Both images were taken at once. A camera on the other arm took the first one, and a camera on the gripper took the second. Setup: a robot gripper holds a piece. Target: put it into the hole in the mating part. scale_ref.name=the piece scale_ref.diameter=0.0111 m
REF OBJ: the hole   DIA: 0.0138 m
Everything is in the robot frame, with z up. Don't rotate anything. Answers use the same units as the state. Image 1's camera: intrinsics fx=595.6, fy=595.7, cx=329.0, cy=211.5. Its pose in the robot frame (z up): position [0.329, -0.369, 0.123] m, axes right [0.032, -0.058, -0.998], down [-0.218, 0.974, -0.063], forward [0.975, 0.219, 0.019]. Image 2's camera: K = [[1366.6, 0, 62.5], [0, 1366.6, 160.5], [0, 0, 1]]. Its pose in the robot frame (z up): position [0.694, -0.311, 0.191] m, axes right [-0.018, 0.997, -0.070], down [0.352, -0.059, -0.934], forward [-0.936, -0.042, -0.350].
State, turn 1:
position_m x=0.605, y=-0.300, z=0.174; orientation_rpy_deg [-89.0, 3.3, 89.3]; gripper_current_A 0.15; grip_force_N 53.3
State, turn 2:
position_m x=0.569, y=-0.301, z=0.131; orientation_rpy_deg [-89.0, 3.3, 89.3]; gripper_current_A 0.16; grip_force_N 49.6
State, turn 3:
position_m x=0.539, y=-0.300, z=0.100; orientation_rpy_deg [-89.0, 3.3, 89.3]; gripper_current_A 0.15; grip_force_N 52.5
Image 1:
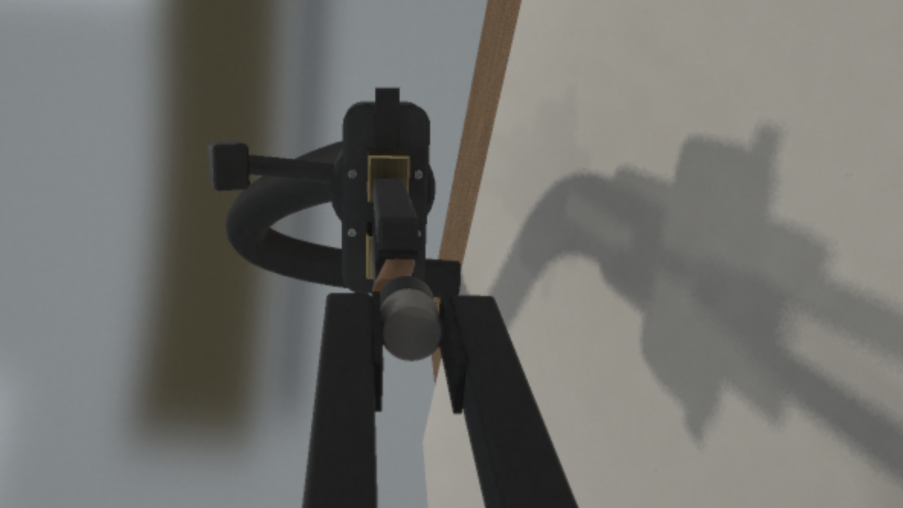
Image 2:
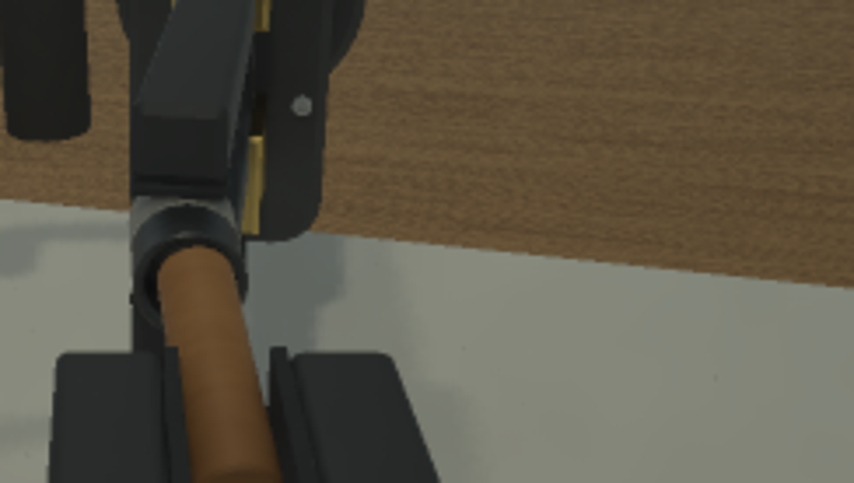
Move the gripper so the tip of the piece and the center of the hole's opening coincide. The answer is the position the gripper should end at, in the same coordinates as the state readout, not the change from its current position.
x=0.532, y=-0.300, z=0.095

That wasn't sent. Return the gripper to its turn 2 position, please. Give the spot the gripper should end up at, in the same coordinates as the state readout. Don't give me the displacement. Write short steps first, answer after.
Now at x=0.539, y=-0.300, z=0.100
Move by x=0.030, y=-0.001, z=0.031
x: 0.539 + 0.030 = 0.569
y: -0.300 - 0.001 = -0.301
z: 0.100 + 0.031 = 0.131
Answer: x=0.569, y=-0.301, z=0.131
